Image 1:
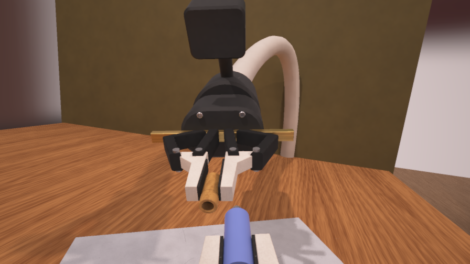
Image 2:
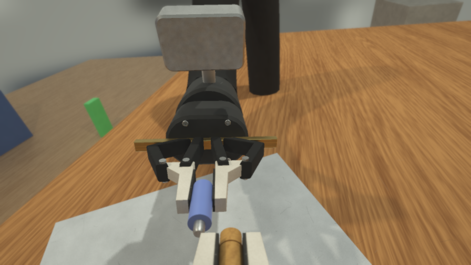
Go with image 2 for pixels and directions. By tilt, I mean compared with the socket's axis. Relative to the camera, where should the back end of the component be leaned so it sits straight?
Away from the camera

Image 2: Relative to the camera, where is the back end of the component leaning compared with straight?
Toward the camera

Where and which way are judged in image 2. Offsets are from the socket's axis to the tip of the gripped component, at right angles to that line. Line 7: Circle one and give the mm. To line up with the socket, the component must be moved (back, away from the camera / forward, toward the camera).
Forward, toward the camera, 1.7 mm

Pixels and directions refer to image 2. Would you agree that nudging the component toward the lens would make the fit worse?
No

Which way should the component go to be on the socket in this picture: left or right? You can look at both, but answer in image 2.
right

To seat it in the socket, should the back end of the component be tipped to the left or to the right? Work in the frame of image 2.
right
